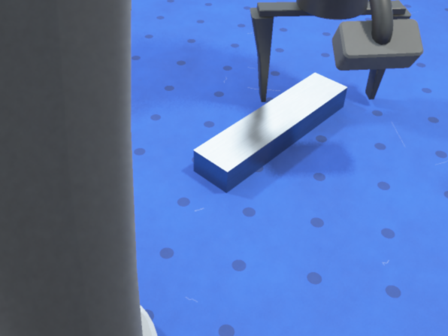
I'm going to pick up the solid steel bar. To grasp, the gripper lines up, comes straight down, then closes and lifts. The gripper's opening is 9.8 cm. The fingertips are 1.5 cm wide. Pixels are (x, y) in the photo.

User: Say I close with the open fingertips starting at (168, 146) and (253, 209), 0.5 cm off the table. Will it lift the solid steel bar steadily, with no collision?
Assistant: No.
